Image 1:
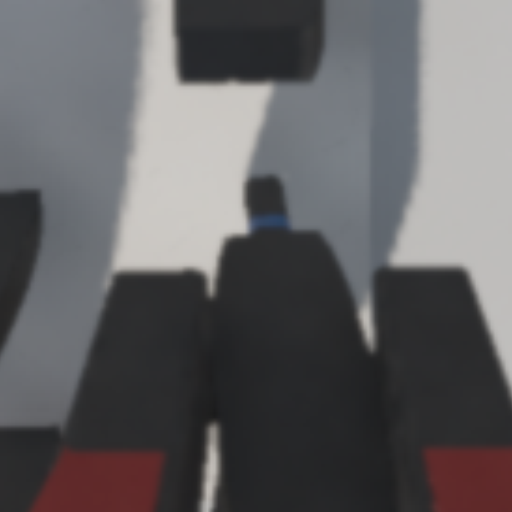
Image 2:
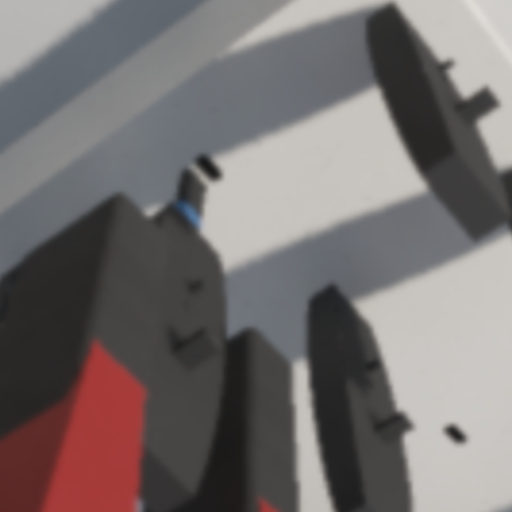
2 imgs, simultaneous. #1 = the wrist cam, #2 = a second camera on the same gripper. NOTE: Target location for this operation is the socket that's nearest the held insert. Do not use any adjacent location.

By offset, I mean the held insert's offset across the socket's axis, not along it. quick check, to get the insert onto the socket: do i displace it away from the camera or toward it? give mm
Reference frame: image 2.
toward the camera, 1.8 mm
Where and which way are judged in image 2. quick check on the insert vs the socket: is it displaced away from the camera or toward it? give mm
away from the camera, 1.8 mm
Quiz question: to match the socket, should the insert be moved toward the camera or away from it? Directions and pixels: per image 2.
Toward it
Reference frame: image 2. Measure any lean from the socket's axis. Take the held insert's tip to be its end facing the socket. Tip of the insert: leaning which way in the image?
Right
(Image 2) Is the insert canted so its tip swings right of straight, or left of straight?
Right
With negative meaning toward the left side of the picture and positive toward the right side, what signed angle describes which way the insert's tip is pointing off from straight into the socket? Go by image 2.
+3.3°
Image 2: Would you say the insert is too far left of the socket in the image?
Yes
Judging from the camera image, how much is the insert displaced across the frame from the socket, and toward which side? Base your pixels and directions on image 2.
2.0 mm toward the left
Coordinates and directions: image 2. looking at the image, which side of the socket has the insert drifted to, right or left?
left
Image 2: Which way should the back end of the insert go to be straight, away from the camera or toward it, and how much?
Away from the camera, 3.7 degrees.
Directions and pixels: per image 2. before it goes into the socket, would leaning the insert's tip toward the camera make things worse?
no
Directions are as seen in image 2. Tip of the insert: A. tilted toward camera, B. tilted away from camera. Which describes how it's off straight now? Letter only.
B
